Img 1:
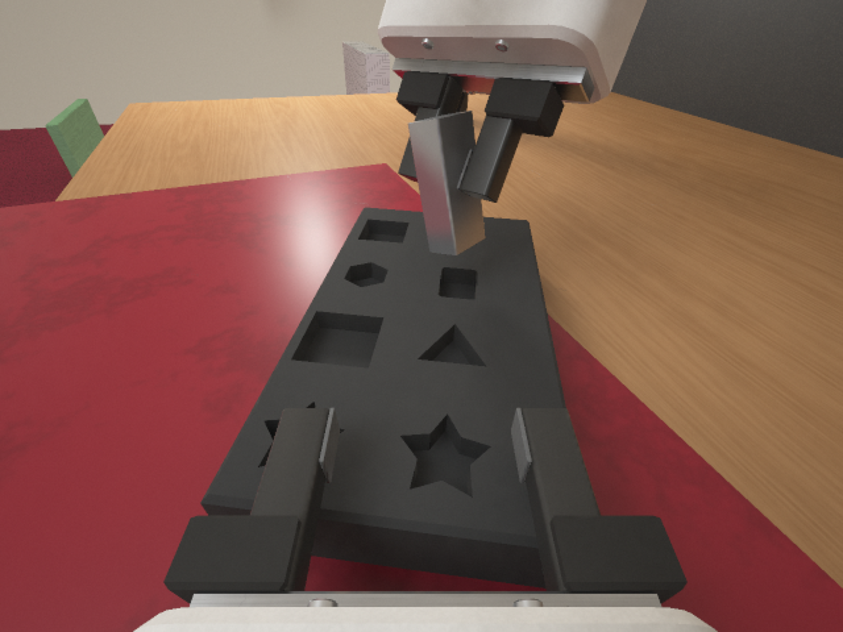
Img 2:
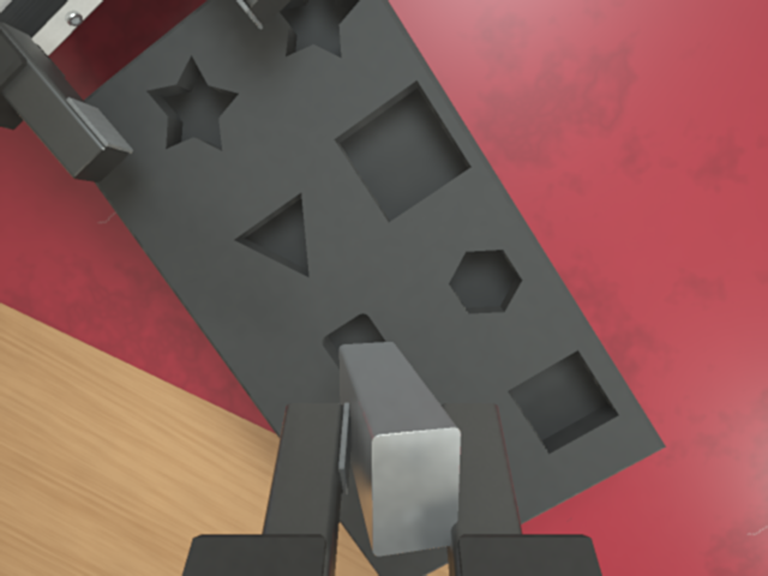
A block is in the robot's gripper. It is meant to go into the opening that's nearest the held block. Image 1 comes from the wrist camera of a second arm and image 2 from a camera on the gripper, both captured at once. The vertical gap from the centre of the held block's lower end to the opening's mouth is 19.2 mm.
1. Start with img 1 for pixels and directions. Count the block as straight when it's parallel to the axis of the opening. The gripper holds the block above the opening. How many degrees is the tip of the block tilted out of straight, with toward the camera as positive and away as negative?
+10°
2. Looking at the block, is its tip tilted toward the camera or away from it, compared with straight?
toward
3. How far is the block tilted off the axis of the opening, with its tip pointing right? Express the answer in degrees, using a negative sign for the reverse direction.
13
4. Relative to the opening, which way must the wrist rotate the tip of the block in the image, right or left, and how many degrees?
Left, 13 degrees
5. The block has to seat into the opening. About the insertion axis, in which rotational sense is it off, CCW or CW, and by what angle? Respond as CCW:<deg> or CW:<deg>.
CW:34
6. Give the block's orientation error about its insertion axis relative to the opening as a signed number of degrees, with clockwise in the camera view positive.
34°
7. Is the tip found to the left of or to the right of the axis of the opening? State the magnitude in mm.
2.1 mm left
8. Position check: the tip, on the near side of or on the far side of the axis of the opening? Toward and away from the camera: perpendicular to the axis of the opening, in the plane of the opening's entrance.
Far side
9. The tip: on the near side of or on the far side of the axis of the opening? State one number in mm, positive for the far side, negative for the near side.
2.9
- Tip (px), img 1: (457,244)
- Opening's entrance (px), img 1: (458,282)
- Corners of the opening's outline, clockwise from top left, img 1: (442,266), (477,270), (476,300), (437,296)
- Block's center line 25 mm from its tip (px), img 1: (450,190)
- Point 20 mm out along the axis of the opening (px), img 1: (462,246)
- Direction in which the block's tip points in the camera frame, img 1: [0.17, 0.87, 0.47]
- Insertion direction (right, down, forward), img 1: [-0.03, 0.77, 0.63]
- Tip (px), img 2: (367,382)
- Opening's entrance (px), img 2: (364,358)
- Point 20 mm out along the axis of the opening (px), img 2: (355,379)
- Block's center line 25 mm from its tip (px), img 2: (384,420)
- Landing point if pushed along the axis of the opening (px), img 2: (374,362)
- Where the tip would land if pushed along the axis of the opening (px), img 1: (454,278)
